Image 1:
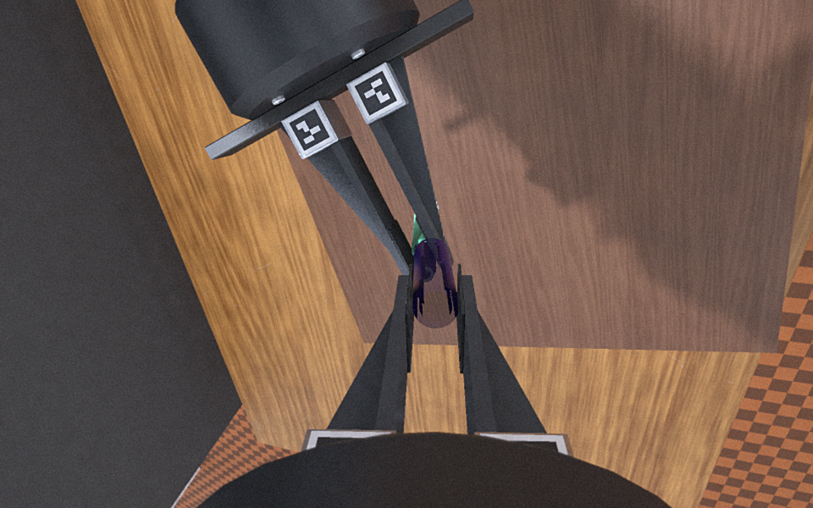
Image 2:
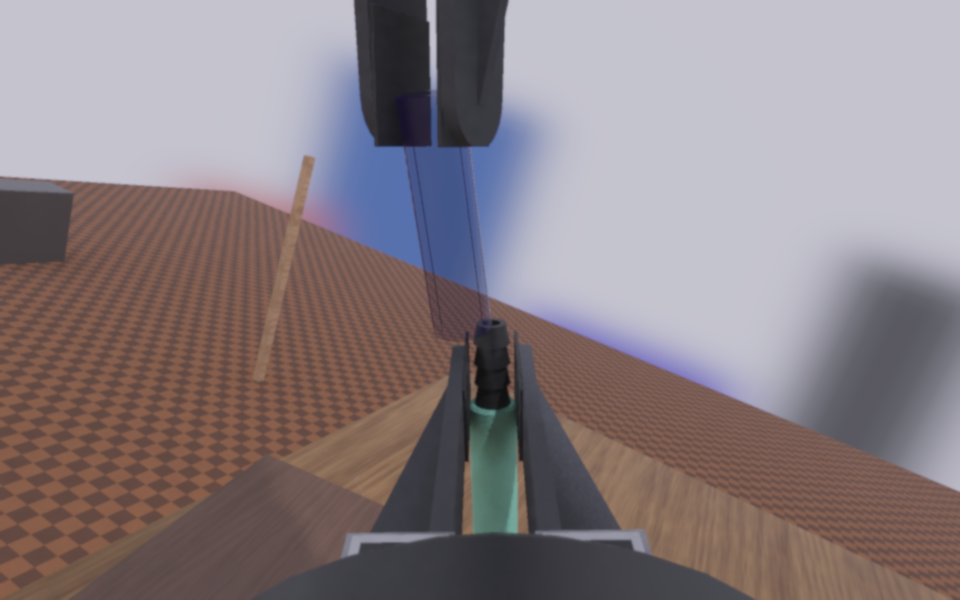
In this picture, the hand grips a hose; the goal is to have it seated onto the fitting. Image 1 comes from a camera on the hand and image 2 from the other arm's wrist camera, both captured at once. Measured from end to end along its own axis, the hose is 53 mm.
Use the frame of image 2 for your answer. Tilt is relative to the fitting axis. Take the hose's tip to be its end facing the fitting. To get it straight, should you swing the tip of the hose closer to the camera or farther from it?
closer
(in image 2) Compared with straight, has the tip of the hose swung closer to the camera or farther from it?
farther
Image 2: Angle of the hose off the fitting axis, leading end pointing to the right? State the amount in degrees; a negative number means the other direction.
5
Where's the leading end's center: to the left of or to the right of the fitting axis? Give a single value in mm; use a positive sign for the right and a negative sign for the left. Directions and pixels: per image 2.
-6.9
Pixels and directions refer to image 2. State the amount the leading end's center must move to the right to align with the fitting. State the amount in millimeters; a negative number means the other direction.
6.9
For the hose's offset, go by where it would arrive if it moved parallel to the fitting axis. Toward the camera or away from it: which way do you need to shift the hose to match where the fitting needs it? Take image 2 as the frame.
Away
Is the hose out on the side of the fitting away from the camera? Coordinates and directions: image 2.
No
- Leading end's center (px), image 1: (431, 254)
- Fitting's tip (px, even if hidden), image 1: (424, 274)
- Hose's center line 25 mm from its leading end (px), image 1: (433, 275)
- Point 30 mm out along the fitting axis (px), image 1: (423, 314)
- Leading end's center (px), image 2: (462, 328)
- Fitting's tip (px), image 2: (491, 322)
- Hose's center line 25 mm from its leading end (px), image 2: (448, 227)
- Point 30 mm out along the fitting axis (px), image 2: (488, 201)
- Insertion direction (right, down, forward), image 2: [0.02, 0.96, 0.28]
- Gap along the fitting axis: 1.2 mm
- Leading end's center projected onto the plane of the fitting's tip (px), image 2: (462, 333)
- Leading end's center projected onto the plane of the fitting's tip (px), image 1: (431, 253)
